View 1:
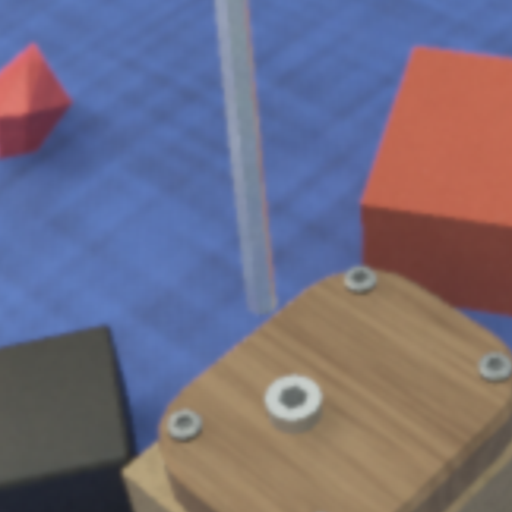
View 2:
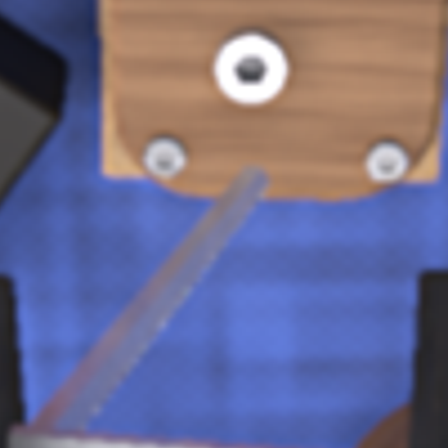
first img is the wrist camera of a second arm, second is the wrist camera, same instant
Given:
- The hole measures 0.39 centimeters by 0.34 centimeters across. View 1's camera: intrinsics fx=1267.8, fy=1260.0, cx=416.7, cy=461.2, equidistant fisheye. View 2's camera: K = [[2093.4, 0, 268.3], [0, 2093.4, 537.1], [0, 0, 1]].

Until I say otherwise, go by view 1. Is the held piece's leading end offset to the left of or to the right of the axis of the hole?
Left
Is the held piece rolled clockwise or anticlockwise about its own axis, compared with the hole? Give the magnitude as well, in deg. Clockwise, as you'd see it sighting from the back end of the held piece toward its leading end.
Hard to tell from this view: somewhere between 19.0° clockwise and 14.0° anticlockwise. I'd look again from closer, or from another side.
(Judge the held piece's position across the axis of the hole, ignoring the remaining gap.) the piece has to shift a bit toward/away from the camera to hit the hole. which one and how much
away, 2 mm
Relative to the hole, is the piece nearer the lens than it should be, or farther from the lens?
Nearer
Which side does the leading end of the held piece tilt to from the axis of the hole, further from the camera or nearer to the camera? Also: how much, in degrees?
17.3° nearer
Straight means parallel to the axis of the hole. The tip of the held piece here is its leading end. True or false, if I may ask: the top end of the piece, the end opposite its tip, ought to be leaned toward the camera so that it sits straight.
True
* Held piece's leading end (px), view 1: x=262, y=308
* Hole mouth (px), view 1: x=293, y=397
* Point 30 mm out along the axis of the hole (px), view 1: x=273, y=219
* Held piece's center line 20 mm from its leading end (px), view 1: x=244, y=140
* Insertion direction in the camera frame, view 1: [-0.01, 0.57, 0.82]
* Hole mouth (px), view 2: x=251, y=70
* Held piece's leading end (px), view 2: x=254, y=180
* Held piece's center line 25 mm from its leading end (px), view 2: x=196, y=252
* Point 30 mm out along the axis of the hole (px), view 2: x=258, y=207
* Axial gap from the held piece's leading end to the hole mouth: 19 mm
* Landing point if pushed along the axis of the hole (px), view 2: x=249, y=97
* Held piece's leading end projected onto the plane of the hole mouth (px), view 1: x=275, y=411
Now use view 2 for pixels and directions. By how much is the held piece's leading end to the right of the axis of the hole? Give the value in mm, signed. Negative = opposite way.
0
